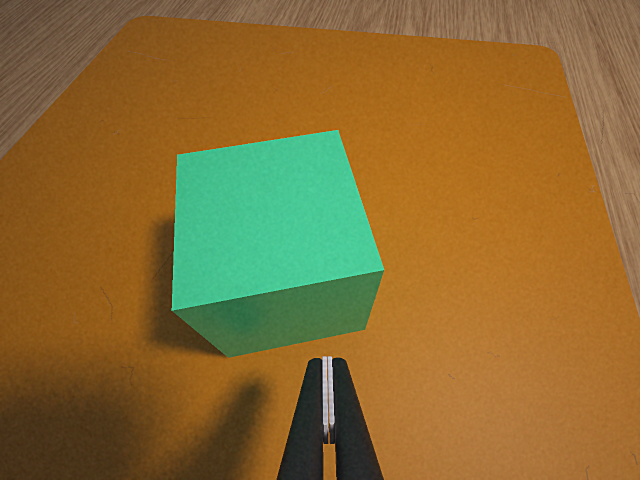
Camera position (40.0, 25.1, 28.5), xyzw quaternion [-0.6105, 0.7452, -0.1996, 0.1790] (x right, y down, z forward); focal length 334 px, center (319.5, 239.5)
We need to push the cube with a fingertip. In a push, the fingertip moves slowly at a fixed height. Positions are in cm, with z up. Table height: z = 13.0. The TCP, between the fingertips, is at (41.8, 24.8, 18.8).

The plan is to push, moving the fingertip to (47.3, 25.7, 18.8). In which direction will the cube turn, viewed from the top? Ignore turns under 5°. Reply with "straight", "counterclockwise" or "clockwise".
straight
